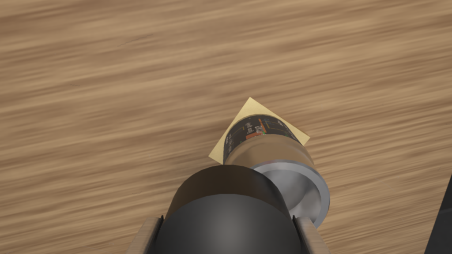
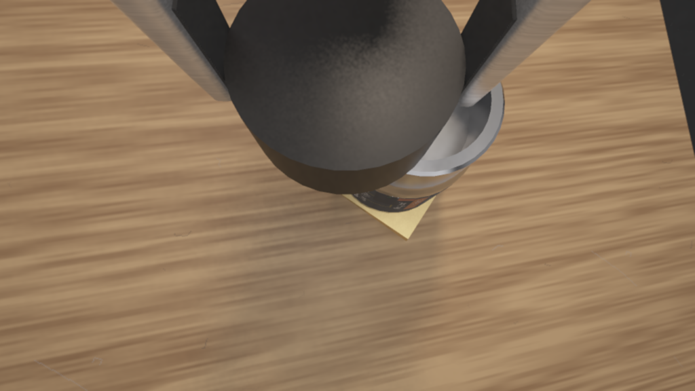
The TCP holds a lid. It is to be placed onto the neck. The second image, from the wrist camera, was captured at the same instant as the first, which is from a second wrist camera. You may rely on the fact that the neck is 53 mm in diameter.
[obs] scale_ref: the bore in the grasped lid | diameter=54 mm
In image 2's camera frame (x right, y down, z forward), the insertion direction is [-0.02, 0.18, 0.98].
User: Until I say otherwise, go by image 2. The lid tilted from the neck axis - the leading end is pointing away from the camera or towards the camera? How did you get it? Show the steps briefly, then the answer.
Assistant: Leading end at x=345, y=103
20 mm back along its center line: x=345, y=63
If it were straight, that would be at x=345, y=67
The difference has a component of 3.0 px away from the camera
At about 3.67 px/mm, that's 3.0 / 3.67 = 0.8 mm
Its tail end leans asin(0.8 / 20) = 2° that way, so its leading end points towards the camera
Answer: towards

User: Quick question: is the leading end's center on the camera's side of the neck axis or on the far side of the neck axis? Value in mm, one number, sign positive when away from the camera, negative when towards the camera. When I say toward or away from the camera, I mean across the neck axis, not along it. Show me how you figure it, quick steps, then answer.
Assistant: Image 2: leading end at x=345, y=103, neck at x=423, y=94
Image 1: leading end at x=228, y=216, neck at x=277, y=207
Let g be the gap along the axis, d the offset away from image 2's camera, and s the offset to the right in image 2
s ≈ -23.0 mm
In image 2 it looks -12.1 mm out along the axis: 0.51 g + 0.84 d + 0.18 s = -12.1
In image 1 it looks -1.9 mm out along the axis: 0.66 g - 0.63 d + 0.41 s = -1.9
Solving: g = 1.5 mm, d = -10.4 mm
Answer: -10.4

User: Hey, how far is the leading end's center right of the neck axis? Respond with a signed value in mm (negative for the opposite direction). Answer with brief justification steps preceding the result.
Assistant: Leading end at x=345, y=103, neck at x=423, y=94
Gap along the axis ≈ 1.4 mm
Pushed straight on, it lands at x=345, y=105
Its miss has a component of 73.0 px left
Scale that way ≈ 3.17 px/mm
Offset = 73.0 / 3.17 = 23.0 mm
Answer: -23.0

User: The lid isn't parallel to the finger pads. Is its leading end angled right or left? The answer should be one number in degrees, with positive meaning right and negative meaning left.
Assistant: 0

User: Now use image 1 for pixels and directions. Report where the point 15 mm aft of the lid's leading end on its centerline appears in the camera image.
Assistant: x=228, y=240

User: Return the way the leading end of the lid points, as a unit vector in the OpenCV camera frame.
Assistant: [0.01, -0.29, 0.96]

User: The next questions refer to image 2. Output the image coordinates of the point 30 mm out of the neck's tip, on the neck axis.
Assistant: x=455, y=30

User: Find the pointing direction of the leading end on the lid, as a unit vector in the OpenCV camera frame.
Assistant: [-0.02, 0.22, 0.97]

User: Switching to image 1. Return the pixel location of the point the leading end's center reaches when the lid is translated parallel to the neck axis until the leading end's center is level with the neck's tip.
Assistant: x=228, y=214

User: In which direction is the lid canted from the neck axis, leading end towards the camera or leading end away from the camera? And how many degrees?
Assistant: 2° away
